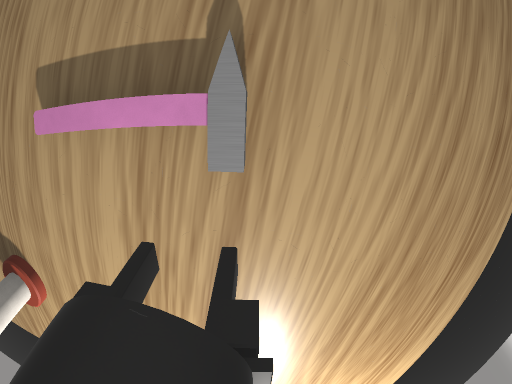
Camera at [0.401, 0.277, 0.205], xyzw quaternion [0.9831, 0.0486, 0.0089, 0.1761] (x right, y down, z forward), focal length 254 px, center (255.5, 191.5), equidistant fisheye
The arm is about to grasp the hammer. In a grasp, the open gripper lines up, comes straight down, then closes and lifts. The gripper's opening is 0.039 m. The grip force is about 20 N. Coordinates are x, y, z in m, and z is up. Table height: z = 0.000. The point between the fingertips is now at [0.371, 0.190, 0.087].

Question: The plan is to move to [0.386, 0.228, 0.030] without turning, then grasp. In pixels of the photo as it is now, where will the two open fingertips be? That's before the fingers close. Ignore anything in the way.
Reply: [200, 168] and [254, 169]

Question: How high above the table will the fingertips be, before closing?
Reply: 0.030 m

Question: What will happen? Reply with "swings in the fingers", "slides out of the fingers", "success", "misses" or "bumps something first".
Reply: misses

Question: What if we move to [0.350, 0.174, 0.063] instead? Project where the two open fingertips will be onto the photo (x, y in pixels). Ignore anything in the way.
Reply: [143, 250] and [195, 254]

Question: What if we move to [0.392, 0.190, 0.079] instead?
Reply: [193, 252] and [258, 255]

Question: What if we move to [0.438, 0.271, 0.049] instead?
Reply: [282, 117] and [343, 121]

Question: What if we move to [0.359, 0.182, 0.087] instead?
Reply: [141, 263] and [201, 268]
